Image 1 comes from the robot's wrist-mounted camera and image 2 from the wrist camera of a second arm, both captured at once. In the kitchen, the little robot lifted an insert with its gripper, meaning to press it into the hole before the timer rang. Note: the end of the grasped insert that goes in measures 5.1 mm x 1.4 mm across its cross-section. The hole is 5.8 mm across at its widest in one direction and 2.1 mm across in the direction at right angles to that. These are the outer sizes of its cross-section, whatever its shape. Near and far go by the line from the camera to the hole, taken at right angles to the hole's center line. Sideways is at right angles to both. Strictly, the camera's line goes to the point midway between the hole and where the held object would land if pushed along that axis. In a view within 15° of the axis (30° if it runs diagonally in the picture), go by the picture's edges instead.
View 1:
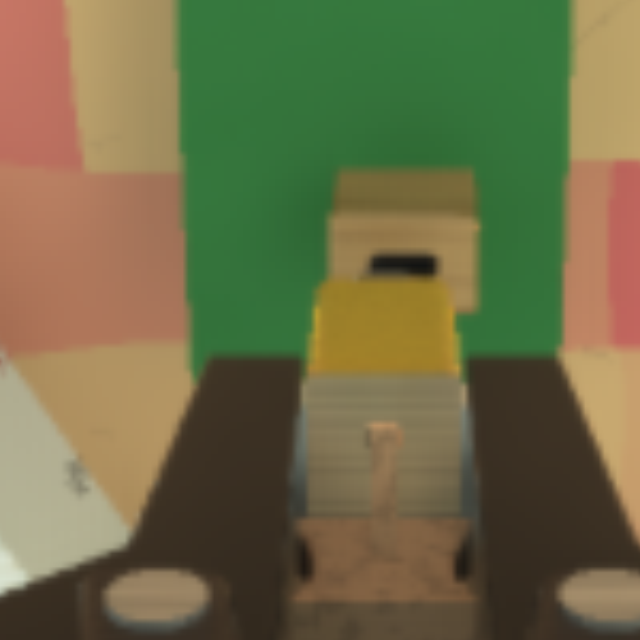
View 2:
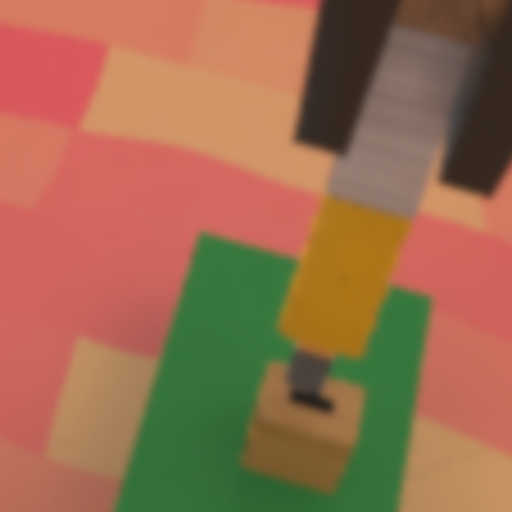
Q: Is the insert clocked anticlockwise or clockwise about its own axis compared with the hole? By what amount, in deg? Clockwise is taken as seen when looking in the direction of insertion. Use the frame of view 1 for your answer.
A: Unclear from this view: somewhere between 21.0° clockwise and 7.0° anticlockwise. I'd look again from closer, or from another side.
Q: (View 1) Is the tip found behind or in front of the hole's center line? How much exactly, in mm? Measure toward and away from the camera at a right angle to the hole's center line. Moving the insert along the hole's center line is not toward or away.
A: 0 mm
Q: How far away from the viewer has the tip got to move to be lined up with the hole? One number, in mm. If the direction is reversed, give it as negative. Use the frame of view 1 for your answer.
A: 0
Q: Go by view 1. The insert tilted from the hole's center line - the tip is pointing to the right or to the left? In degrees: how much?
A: 0.8° left
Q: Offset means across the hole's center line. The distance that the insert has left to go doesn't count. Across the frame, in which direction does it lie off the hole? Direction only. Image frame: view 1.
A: left
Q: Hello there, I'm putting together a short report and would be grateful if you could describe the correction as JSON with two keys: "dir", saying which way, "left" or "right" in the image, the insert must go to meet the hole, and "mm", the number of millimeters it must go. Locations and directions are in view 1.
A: {"dir": "right", "mm": 2}
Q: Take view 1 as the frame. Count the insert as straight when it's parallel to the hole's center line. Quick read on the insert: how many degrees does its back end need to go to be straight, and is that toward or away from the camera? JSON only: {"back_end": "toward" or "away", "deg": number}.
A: {"back_end": "away", "deg": 8.0}
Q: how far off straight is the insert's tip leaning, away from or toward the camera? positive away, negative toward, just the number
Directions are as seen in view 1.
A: +8.0°
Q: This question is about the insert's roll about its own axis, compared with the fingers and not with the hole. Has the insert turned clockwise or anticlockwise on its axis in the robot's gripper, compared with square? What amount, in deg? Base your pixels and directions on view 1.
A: Hard to tell from this view: somewhere between 7.0° clockwise and 22.0° anticlockwise. I'd look again from closer, or from another side.
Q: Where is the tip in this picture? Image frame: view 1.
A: (384, 280)
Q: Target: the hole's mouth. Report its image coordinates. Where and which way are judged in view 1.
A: (404, 266)
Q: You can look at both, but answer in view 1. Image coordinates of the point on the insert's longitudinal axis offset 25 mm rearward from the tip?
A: (384, 369)
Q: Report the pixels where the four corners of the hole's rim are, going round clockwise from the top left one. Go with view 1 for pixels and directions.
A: (371, 255), (437, 255), (436, 277), (371, 277)
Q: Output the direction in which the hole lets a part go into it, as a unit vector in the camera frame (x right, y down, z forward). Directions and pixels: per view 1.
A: [0.02, -0.35, 0.94]
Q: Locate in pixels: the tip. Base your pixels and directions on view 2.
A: (303, 385)
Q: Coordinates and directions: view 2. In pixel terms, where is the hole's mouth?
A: (311, 400)
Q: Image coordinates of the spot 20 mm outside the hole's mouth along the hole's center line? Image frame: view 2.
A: (344, 309)
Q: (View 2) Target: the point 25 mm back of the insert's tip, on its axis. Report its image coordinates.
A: (352, 247)
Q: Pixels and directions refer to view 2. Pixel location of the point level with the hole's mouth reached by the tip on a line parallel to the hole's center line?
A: (298, 397)
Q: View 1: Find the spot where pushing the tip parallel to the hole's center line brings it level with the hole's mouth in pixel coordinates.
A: (384, 268)
